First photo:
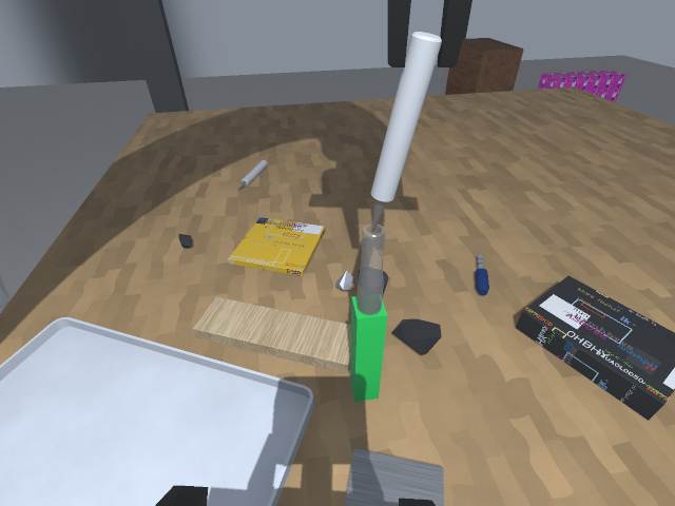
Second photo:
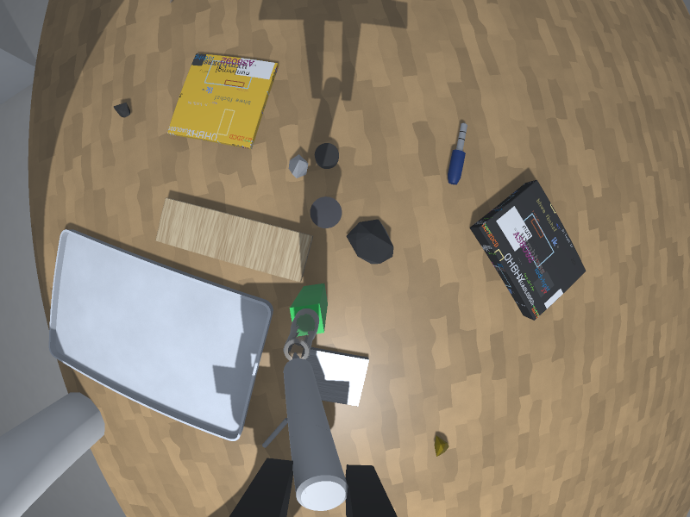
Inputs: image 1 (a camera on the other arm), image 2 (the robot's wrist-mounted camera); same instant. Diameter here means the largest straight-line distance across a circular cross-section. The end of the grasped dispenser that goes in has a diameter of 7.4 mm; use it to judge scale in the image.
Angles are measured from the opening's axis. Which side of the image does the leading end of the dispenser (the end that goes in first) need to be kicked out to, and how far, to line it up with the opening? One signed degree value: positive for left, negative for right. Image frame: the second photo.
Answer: -10°
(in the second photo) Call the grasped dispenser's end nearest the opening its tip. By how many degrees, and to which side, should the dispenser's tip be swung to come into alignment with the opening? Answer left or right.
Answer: 10 degrees, right
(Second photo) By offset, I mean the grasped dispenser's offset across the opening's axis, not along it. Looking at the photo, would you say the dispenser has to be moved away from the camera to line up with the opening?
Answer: No
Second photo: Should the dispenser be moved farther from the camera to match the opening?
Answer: No
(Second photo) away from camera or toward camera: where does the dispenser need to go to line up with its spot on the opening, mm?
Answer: toward camera, 1 mm
